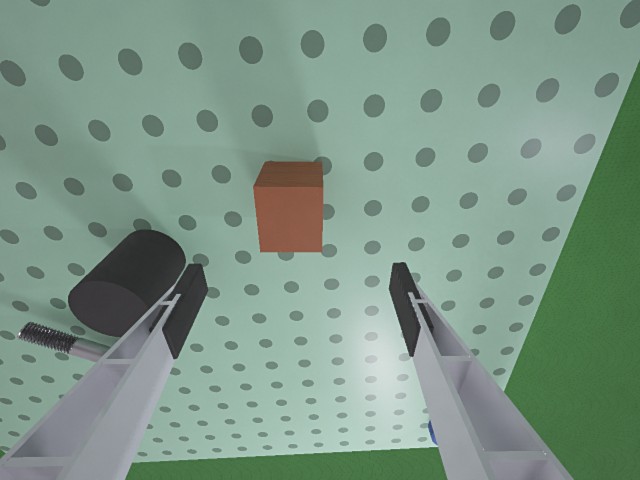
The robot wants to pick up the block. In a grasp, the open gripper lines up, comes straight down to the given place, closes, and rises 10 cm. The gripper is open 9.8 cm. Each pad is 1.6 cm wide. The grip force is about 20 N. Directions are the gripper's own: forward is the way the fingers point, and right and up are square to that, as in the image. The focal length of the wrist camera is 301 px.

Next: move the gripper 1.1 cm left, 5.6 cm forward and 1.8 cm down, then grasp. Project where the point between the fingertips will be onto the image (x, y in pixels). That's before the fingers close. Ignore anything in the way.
(288, 247)

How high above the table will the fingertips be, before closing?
6.4 cm

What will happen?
The fingers miss it, and close on air.
